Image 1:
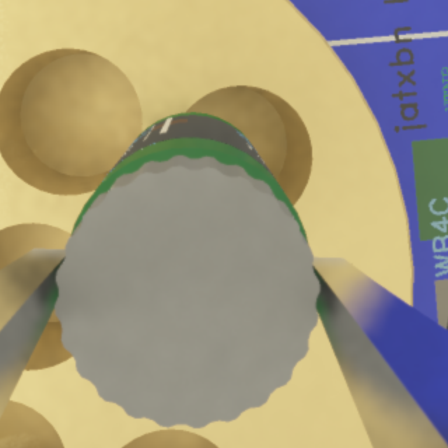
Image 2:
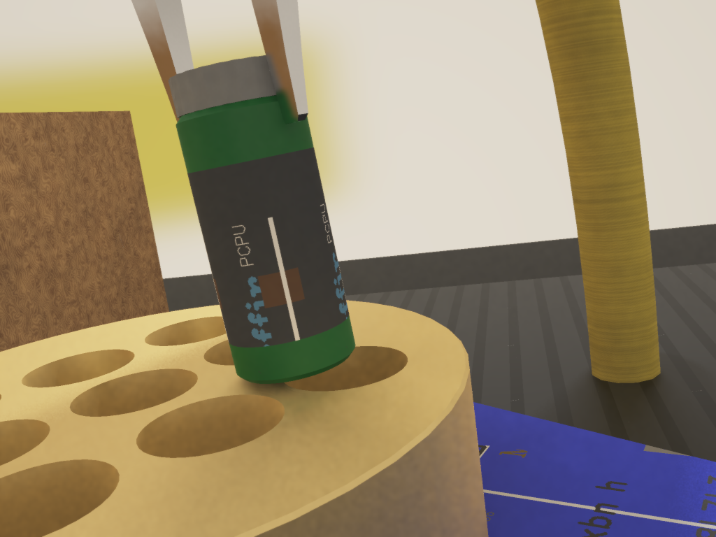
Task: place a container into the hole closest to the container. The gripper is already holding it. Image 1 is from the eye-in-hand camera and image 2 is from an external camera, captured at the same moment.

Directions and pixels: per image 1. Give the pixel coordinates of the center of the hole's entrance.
(241, 157)
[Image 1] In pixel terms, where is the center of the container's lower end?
(191, 182)
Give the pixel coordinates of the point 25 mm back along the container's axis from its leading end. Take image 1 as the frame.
(191, 199)
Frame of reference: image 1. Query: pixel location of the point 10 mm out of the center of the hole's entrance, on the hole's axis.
(245, 161)
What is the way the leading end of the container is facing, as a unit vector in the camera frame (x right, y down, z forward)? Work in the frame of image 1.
[-0.02, -0.03, 1.00]
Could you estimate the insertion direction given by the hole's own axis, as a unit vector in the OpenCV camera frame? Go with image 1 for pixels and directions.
[-0.08, 0.00, 1.00]
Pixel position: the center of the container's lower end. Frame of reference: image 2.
(297, 362)
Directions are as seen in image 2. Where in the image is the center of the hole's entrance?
(344, 366)
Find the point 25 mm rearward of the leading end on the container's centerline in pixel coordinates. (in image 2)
(281, 293)
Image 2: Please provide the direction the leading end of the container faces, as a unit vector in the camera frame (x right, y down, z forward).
[0.20, 0.96, 0.18]
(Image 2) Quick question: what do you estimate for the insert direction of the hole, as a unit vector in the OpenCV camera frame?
[0.14, 0.97, 0.19]
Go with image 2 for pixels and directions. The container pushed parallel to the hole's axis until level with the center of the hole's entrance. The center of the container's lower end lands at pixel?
(298, 369)
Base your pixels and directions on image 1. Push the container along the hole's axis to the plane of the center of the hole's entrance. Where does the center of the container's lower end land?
(191, 181)
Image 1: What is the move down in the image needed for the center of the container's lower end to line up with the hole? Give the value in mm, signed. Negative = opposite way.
-7.0
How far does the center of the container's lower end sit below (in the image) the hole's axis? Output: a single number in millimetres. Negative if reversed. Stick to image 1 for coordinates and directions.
7.0
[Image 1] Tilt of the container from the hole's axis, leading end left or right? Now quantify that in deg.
3 degrees right
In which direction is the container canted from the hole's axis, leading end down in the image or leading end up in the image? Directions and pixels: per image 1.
up
